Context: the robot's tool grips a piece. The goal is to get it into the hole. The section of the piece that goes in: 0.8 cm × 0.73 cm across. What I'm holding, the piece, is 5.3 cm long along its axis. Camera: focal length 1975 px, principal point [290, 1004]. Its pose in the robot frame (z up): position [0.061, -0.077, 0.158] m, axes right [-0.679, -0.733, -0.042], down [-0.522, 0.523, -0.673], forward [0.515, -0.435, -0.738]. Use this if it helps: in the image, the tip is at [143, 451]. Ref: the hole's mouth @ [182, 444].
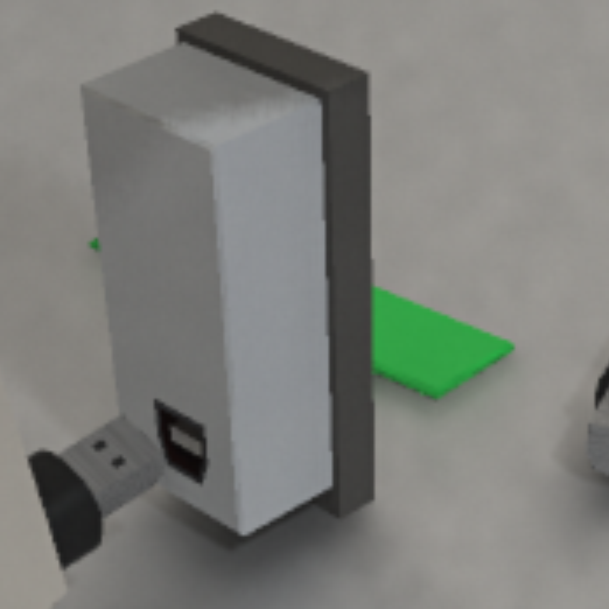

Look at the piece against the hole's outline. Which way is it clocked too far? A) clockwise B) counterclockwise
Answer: A
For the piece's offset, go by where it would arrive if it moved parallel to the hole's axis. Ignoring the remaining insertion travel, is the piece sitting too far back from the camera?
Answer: No.
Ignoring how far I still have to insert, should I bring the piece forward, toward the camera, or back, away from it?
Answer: I should bring it back.
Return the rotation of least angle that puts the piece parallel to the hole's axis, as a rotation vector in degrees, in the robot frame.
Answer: [6, 0, 1]
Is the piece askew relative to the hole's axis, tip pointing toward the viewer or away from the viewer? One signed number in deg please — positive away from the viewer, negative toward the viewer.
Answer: -5
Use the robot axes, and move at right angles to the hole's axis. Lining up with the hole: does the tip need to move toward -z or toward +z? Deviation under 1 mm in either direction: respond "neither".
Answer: -z
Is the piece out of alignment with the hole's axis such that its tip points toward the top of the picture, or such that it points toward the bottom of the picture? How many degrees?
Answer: 4 degrees up
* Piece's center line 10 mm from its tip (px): [83, 489]
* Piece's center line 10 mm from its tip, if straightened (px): [83, 483]
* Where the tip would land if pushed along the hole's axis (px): [192, 426]
